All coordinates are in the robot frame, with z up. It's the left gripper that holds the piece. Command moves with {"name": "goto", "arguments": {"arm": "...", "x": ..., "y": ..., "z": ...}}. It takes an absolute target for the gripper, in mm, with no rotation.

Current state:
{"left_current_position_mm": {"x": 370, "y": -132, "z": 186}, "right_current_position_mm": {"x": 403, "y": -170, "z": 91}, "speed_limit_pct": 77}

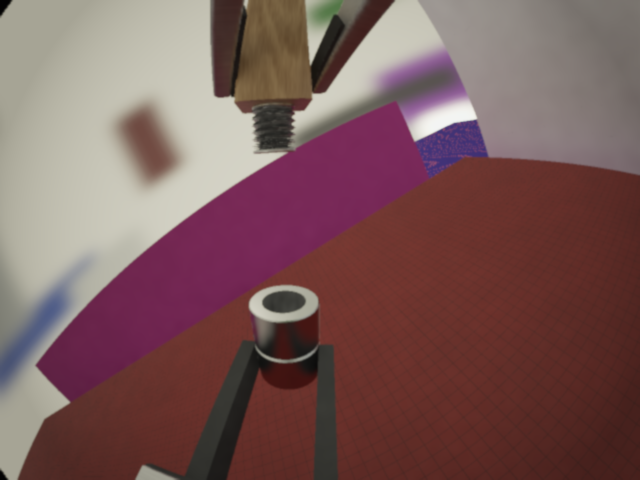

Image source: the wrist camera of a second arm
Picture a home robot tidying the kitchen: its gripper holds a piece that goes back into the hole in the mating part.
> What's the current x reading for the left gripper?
370 mm
